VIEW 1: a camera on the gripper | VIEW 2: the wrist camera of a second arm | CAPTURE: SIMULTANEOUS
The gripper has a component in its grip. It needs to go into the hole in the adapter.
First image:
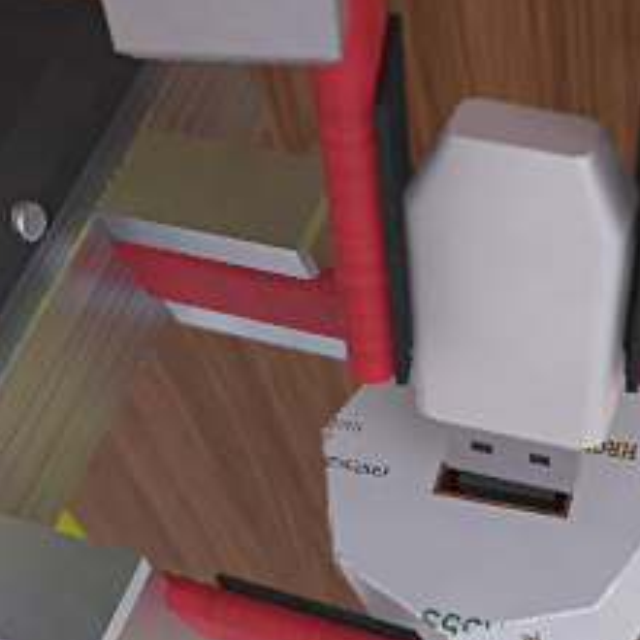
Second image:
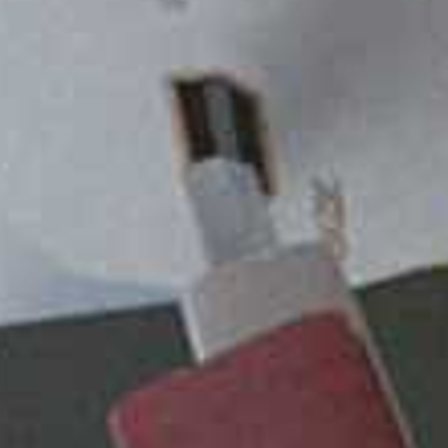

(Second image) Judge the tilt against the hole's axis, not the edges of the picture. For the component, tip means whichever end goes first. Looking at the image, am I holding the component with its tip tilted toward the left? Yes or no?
Yes
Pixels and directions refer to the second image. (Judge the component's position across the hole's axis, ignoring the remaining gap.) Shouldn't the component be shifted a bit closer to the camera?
Yes
